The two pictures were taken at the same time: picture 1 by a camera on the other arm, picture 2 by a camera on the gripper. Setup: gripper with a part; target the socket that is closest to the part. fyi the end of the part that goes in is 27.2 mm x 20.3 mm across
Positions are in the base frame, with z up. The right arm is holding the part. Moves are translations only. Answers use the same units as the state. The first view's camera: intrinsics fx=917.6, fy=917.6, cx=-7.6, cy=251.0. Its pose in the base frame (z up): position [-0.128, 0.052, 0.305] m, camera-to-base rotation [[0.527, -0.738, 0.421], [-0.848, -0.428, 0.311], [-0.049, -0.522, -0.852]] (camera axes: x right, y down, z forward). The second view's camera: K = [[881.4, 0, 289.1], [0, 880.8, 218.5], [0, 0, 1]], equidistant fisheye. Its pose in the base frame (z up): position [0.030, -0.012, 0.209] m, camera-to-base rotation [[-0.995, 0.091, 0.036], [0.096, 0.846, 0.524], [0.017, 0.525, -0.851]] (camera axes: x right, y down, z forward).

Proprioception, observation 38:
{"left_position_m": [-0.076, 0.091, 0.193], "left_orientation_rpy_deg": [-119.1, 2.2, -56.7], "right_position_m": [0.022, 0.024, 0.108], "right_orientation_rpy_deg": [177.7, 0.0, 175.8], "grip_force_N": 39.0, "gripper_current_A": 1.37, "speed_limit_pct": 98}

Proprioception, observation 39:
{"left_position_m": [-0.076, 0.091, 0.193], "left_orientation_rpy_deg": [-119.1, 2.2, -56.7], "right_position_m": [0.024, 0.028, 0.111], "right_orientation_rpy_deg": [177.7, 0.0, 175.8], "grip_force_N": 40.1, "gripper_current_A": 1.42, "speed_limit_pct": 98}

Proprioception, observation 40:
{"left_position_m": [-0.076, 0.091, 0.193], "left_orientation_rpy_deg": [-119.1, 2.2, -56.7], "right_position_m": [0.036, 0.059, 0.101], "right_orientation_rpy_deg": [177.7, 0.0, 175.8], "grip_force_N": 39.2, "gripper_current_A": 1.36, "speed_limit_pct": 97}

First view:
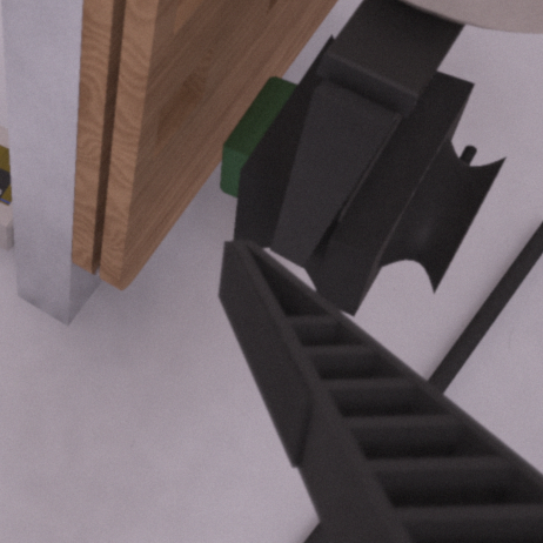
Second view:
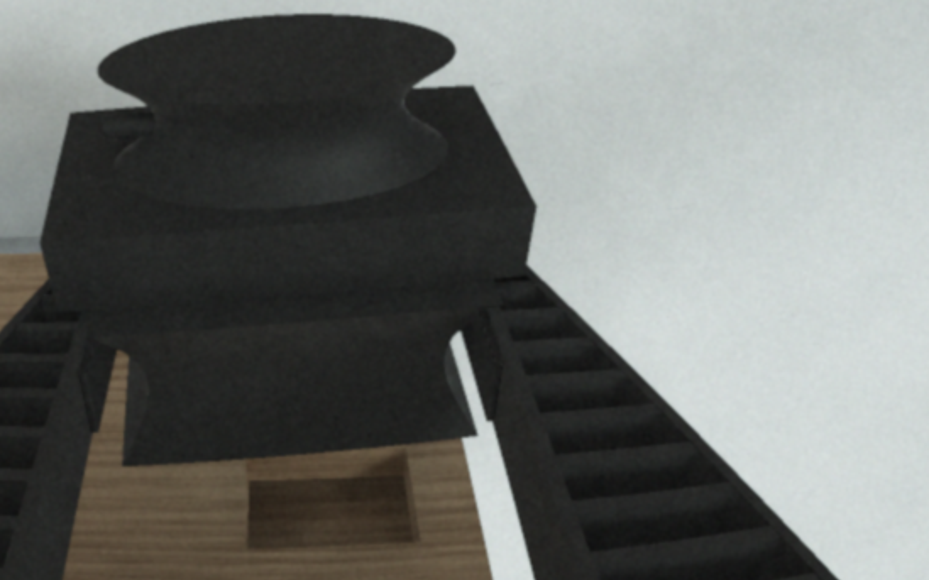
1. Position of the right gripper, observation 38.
[0.022, 0.024, 0.108]
